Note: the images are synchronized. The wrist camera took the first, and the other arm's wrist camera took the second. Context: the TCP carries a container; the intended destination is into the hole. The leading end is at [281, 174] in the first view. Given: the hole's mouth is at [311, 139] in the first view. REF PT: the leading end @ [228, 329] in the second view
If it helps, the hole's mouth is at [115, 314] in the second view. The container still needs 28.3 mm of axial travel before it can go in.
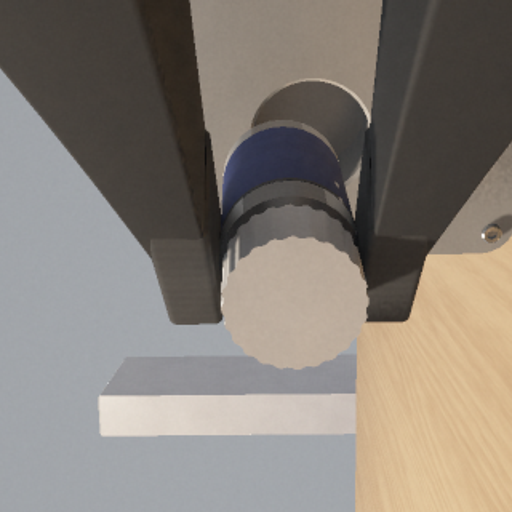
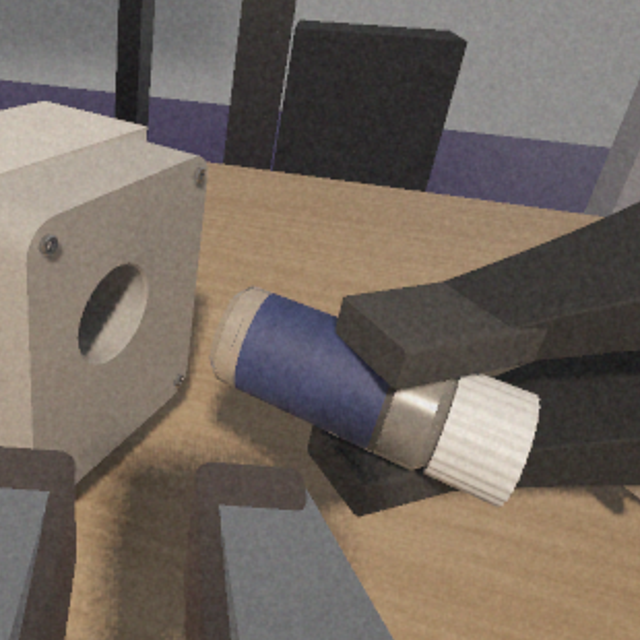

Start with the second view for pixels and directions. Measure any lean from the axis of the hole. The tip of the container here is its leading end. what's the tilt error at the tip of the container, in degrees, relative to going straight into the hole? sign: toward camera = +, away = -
+5°

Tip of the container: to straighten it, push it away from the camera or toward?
Away

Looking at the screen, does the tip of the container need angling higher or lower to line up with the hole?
Higher

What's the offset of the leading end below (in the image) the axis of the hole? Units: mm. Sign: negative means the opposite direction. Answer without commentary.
-8.0

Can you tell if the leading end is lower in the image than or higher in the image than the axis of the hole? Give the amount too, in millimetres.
Higher, 8.0 mm
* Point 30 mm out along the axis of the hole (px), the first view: [315, 201]
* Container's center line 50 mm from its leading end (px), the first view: [293, 288]
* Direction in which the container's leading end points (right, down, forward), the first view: [-0.02, -0.52, 0.86]
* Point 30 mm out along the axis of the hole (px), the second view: [221, 366]
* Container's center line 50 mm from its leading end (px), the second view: [481, 435]
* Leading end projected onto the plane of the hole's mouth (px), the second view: [128, 284]
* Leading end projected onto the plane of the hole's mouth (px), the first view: [281, 118]
